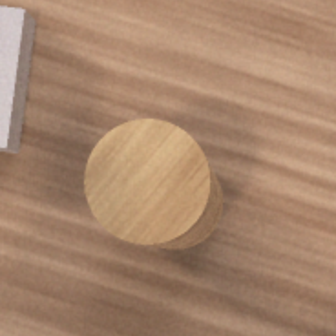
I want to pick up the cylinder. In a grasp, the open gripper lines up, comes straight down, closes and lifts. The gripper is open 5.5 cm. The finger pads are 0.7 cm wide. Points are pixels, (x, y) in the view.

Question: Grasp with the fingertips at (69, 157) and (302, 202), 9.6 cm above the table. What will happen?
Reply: It's held firmly, and lifts cleanly.
